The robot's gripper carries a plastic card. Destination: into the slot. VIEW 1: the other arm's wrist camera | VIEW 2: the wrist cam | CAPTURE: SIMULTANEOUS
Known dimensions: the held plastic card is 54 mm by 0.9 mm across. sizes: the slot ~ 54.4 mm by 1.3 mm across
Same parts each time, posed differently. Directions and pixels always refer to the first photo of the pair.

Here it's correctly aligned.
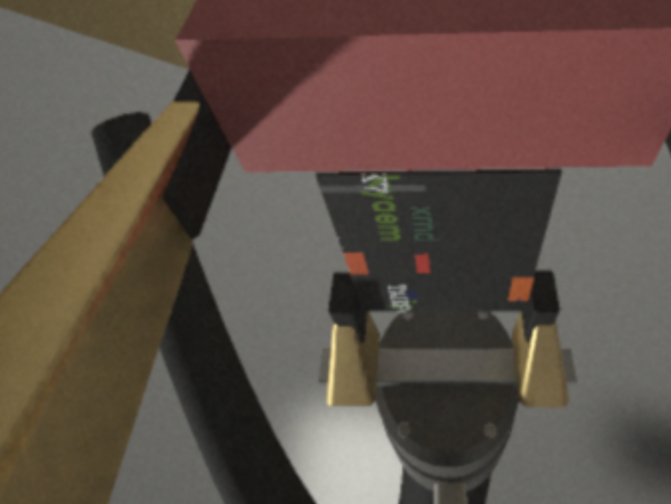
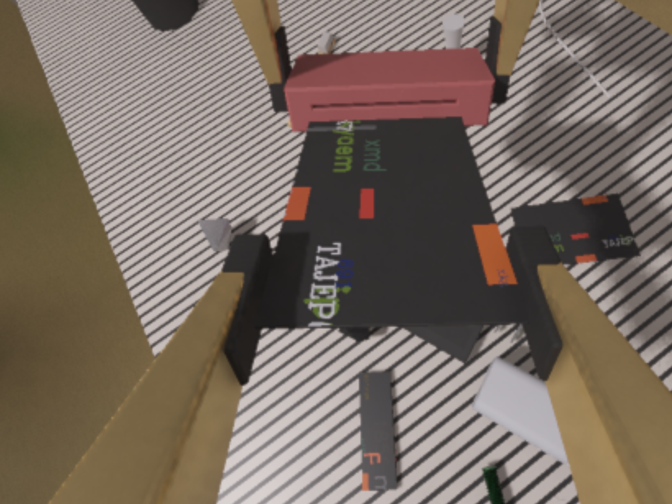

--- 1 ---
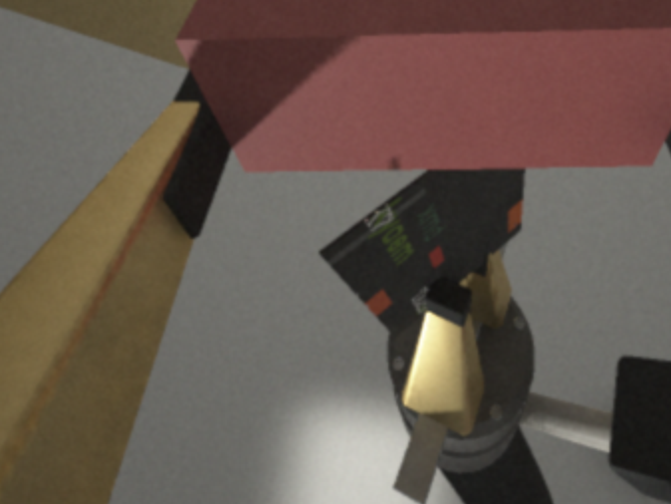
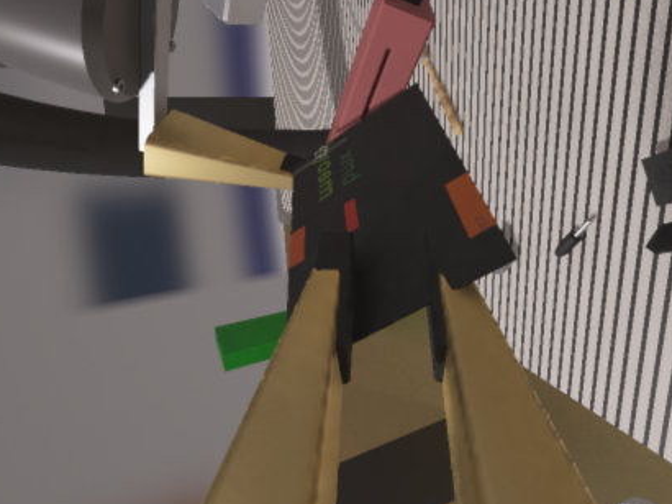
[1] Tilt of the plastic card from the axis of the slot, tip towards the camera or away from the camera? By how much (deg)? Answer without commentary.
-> 6 degrees towards
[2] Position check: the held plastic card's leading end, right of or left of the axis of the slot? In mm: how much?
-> 1 mm left
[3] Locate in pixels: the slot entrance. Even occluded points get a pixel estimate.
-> (436, 139)

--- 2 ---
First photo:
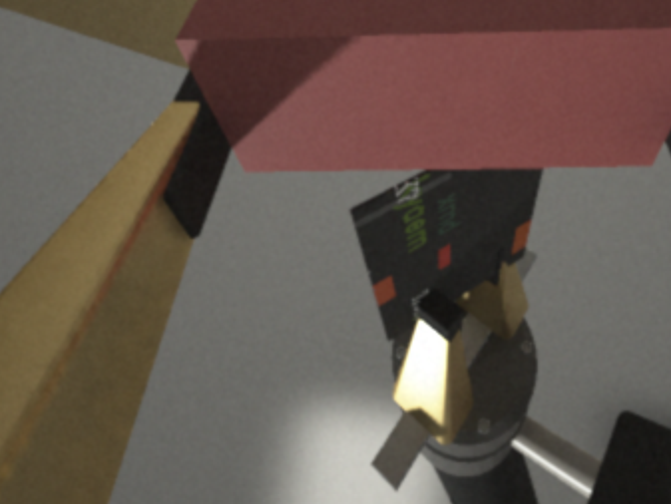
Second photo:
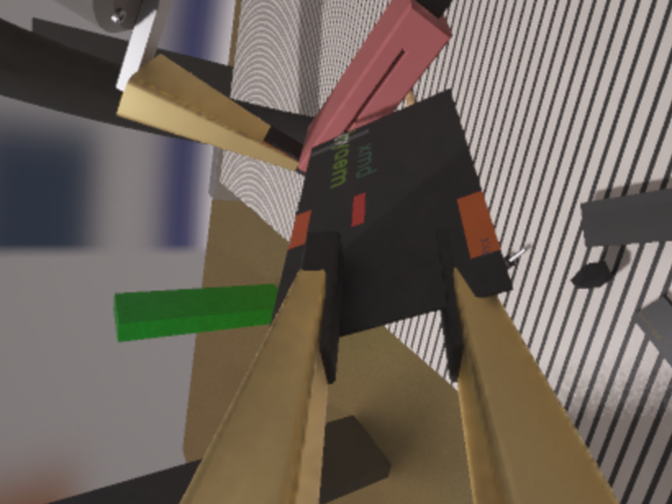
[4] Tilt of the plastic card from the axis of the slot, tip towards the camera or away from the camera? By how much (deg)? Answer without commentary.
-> 0 degrees
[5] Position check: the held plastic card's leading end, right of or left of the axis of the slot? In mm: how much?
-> 5 mm right
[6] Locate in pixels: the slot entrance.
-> (436, 139)

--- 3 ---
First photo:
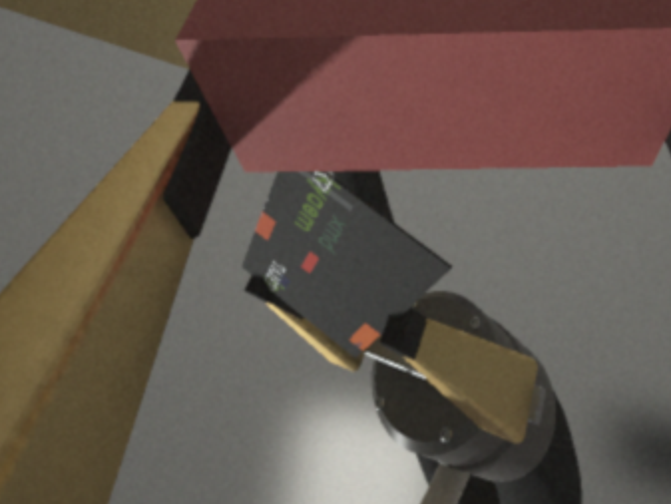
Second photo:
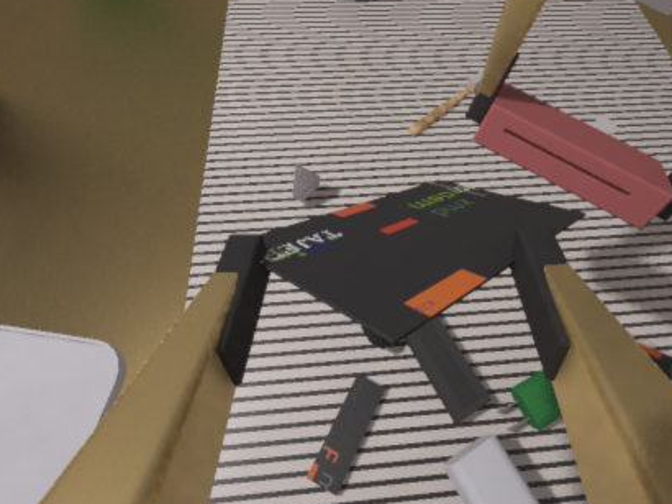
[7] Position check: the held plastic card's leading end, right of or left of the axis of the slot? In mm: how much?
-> 17 mm left
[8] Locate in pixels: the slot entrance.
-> (436, 139)

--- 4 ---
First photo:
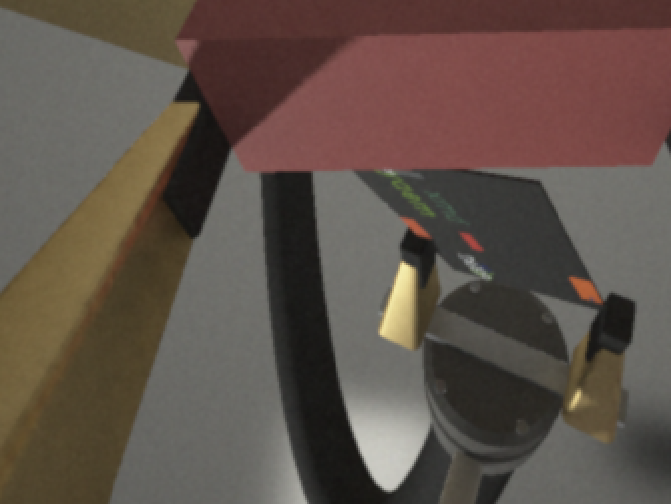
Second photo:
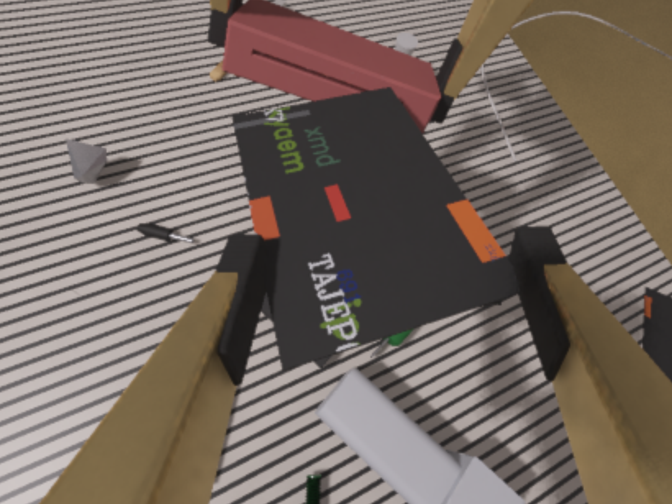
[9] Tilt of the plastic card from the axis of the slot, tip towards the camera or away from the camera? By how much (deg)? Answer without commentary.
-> 0 degrees
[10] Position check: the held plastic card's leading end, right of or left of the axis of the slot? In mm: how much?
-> 3 mm left
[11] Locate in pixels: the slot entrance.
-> (436, 139)
